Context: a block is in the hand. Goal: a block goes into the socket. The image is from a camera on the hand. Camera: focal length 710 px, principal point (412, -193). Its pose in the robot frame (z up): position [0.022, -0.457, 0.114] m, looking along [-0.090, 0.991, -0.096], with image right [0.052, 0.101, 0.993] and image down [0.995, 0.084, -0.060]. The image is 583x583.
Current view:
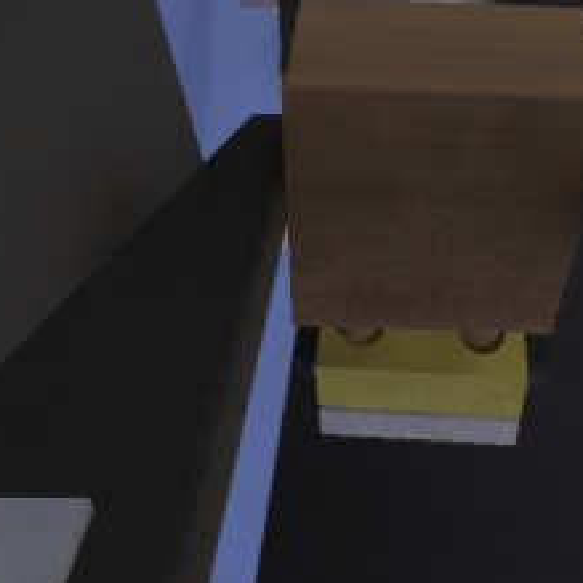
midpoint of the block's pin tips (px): (416, 320)
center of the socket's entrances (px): (422, 323)
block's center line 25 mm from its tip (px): (427, 223)
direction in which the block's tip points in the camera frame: [-0.06, 0.87, 0.48]
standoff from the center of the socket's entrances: 4 mm
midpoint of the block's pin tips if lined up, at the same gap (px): (423, 308)
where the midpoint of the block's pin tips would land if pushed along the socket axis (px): (415, 334)
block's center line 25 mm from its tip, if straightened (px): (420, 223)
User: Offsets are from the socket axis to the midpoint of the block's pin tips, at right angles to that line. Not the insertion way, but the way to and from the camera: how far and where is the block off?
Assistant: 2 mm too close to the camera
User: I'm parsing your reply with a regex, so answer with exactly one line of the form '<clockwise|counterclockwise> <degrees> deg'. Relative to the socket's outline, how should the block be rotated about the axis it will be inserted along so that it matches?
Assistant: clockwise 2 deg
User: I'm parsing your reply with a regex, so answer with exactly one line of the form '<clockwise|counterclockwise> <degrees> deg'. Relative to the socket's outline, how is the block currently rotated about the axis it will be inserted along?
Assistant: counterclockwise 2 deg
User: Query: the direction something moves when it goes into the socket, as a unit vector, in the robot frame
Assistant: [0.83, 0.55, -0.12]
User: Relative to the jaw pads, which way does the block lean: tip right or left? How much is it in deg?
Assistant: left, 3 deg
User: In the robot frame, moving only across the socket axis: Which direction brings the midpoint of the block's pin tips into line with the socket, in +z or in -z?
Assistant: +z
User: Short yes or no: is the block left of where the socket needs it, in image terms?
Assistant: Yes
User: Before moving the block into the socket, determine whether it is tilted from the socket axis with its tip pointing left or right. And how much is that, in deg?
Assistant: left, 2 deg
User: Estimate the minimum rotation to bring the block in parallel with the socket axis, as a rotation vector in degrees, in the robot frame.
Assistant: [1, -2, 0]
